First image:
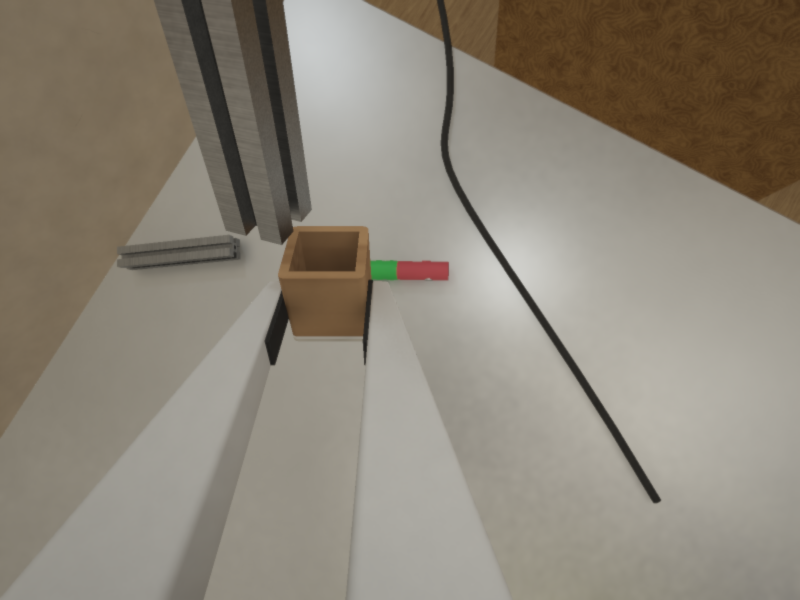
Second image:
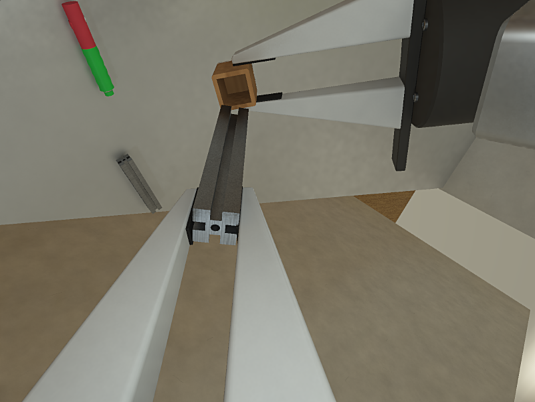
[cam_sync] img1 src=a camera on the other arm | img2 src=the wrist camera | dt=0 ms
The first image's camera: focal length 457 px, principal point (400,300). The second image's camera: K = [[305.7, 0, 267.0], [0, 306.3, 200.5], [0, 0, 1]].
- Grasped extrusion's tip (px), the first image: (270,219)
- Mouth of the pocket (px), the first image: (325,250)
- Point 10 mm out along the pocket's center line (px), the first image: (320,217)
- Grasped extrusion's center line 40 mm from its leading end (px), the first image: (230,39)
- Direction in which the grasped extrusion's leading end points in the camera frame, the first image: [-0.02, 0.69, 0.72]
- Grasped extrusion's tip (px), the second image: (234,119)
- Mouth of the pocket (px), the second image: (234,91)
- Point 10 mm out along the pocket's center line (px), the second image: (232,98)
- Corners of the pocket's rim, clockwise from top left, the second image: (216,79), (245,73), (251,102), (224,107)
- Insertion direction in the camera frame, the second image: [0.00, -0.64, 0.77]
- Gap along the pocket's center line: 7.2 mm
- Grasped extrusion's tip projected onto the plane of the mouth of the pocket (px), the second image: (235,114)
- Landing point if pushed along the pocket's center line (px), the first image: (275,243)
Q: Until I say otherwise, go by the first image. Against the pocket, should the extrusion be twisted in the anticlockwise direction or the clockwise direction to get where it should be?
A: anticlockwise
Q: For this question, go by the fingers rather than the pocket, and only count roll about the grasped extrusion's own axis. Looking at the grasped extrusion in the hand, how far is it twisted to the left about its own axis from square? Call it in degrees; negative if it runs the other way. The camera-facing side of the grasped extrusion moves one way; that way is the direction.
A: 10.1
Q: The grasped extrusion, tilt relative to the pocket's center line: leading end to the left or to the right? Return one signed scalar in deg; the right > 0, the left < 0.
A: -1.0
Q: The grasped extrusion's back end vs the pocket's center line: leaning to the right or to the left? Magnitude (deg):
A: Right, 1.0°
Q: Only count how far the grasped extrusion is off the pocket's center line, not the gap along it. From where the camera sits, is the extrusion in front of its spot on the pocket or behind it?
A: behind
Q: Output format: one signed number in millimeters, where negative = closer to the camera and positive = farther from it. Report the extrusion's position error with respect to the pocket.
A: 6.4
